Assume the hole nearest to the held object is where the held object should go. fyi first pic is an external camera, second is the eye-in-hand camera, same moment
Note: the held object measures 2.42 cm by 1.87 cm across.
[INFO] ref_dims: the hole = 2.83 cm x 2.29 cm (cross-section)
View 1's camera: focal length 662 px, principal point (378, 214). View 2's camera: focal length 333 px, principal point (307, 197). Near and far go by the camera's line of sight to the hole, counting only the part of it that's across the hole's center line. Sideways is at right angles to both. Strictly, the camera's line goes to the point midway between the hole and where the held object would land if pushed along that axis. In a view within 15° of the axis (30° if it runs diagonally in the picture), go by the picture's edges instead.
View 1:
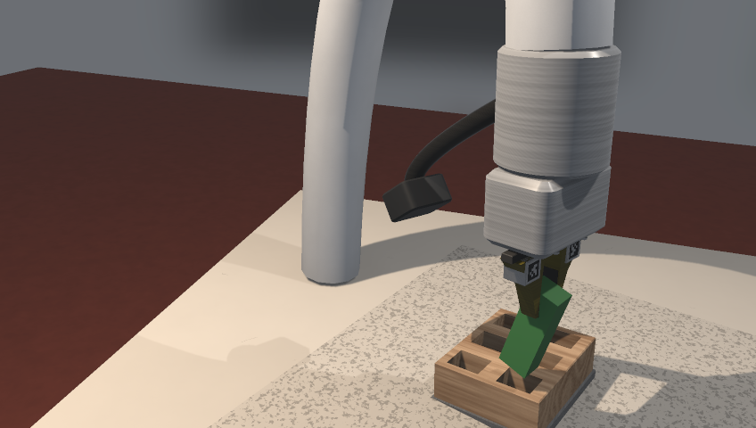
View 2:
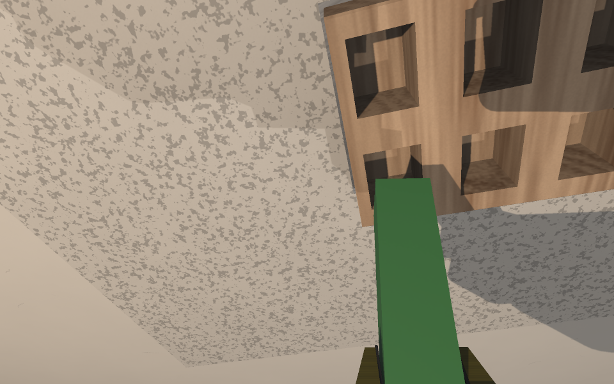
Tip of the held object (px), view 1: (518, 362)
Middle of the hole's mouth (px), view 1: (519, 380)
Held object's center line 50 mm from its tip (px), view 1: (538, 316)
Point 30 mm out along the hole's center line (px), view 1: (521, 346)
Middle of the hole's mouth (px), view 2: (394, 179)
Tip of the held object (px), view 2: (399, 197)
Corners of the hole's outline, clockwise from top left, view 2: (362, 154), (421, 143), (423, 201), (371, 209)
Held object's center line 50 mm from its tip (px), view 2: (412, 335)
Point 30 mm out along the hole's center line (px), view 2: (409, 223)
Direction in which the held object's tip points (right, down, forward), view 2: [0.08, -0.81, 0.58]
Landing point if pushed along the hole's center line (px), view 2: (392, 176)
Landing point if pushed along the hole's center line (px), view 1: (517, 380)

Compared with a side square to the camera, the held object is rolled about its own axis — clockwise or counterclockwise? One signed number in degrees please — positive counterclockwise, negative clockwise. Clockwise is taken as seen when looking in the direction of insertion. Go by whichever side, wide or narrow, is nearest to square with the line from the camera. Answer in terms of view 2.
-8

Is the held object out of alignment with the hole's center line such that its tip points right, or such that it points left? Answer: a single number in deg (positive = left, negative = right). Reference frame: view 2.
-10

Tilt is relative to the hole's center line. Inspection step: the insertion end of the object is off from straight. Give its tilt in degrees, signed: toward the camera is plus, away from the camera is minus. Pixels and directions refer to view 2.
18°

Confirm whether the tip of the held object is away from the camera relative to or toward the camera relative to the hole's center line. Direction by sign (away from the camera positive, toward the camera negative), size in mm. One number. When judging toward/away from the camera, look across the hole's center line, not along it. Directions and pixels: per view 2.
-1.4

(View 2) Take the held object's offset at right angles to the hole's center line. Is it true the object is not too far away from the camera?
Yes

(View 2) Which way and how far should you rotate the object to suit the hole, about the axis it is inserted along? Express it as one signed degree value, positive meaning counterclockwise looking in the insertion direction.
+7°

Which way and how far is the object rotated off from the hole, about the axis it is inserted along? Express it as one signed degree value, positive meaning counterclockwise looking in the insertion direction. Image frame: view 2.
-7°

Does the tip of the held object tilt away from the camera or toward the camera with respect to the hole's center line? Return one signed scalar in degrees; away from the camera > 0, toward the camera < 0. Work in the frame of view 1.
14
